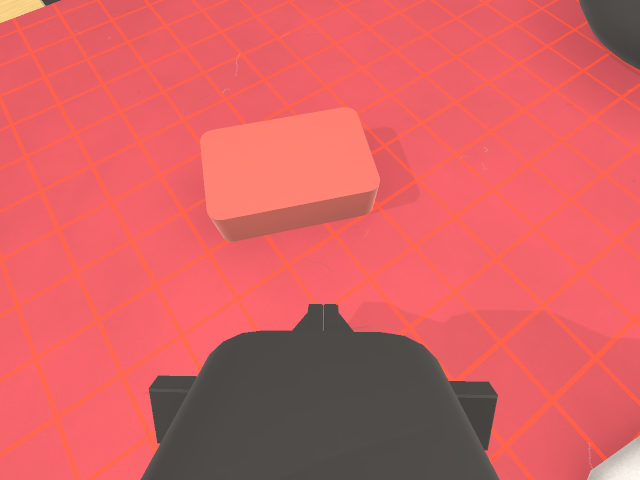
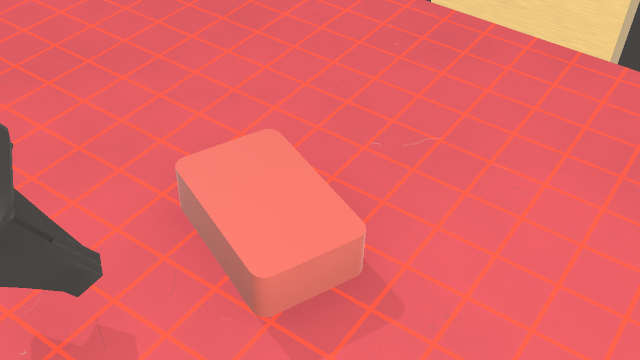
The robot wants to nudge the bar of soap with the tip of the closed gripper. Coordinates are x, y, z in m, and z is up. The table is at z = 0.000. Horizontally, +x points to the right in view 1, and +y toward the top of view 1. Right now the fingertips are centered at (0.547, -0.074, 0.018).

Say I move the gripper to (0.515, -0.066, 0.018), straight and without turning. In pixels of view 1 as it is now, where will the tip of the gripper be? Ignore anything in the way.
(246, 300)

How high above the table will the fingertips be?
0.018 m

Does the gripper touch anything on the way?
No

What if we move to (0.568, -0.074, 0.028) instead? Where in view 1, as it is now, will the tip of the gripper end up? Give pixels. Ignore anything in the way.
(377, 315)
